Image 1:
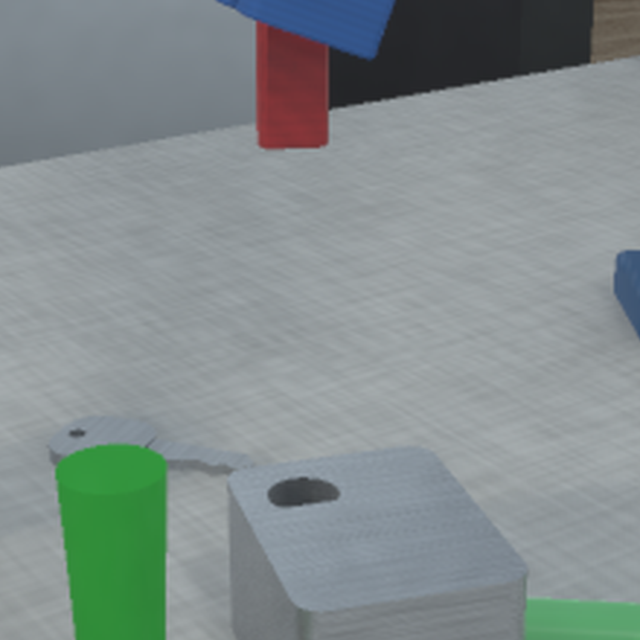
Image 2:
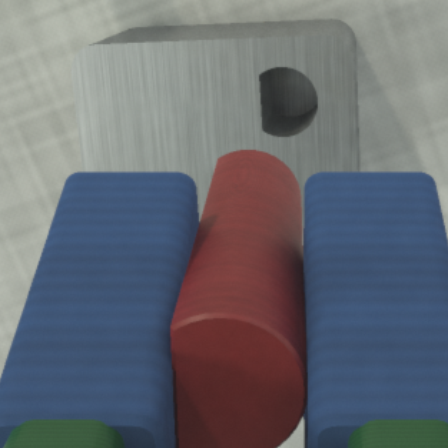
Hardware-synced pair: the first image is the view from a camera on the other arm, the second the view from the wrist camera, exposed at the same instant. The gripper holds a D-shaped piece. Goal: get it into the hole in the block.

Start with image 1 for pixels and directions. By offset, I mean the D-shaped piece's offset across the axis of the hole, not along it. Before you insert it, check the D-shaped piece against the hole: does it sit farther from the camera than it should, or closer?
Farther

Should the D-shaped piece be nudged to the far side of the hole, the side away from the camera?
No

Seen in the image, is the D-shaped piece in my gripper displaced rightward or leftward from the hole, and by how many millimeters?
Leftward, 1 mm

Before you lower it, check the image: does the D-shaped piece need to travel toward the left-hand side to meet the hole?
No

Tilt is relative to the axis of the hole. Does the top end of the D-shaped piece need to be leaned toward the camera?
Yes

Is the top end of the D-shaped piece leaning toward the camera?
No
